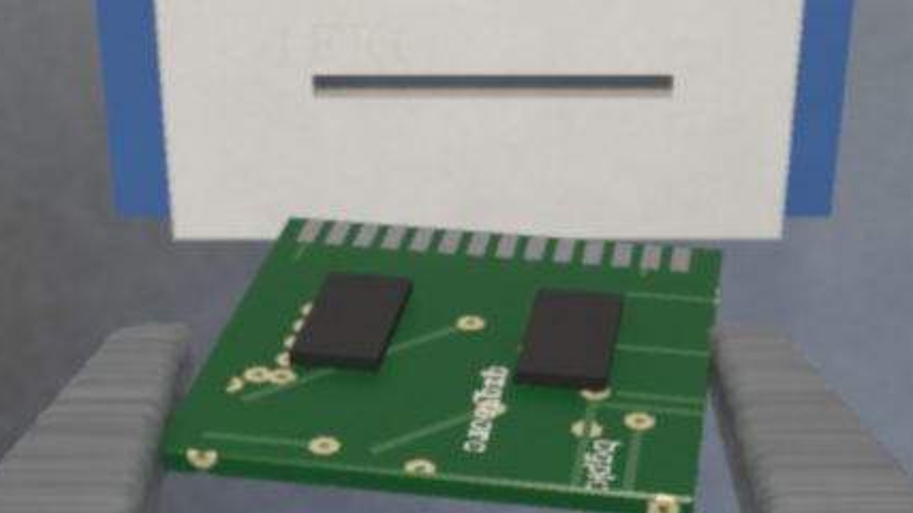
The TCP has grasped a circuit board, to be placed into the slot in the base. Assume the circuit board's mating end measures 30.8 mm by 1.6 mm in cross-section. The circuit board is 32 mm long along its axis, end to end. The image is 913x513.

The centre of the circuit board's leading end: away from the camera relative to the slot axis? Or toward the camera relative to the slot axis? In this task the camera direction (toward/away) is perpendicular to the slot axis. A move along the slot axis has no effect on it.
toward

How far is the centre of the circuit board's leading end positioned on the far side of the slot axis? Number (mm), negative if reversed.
-2.0

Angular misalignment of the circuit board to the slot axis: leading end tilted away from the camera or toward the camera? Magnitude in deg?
1° away

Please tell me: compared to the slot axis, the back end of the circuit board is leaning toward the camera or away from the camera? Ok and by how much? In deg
1° toward

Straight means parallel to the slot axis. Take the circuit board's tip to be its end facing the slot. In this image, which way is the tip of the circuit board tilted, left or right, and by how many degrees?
Right, 10 degrees

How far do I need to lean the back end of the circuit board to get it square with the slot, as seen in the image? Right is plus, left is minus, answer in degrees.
10°
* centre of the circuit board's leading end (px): (503, 242)
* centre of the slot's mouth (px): (492, 86)
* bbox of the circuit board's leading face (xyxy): [290, 215, 723, 269]
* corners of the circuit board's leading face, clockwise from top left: (290, 215), (723, 248), (721, 269), (291, 236)
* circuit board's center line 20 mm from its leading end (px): (454, 381)
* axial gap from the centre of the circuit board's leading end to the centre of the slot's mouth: 35.2 mm
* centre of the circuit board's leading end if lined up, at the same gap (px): (502, 267)
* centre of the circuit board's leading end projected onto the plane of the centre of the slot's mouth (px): (493, 64)
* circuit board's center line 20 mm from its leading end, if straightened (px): (510, 384)
